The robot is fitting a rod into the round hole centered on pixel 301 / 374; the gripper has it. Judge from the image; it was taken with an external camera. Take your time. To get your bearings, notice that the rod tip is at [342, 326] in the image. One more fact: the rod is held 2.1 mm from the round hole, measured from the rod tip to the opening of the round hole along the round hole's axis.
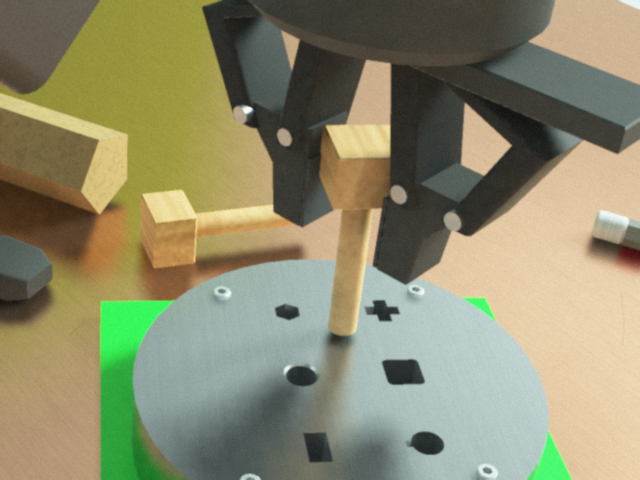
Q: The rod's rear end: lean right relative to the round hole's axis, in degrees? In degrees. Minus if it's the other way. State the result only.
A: -0.9
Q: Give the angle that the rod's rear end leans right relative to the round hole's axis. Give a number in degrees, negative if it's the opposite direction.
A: -0.9
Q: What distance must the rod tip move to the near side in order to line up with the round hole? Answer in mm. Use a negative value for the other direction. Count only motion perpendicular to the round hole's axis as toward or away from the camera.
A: 19
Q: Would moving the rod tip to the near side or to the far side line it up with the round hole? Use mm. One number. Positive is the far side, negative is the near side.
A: -19
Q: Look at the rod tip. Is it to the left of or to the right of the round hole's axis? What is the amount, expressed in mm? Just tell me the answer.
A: Right, 9 mm
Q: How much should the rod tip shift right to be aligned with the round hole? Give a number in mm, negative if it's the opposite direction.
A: -9
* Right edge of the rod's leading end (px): [356, 328]
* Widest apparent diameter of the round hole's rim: 31 px
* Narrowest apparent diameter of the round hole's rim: 20 px
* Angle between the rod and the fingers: 1.2 degrees
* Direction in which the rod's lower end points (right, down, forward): [-0.09, 0.84, 0.54]
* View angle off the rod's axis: 53.2 degrees
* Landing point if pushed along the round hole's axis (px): [341, 333]
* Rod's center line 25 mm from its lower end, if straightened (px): [353, 250]
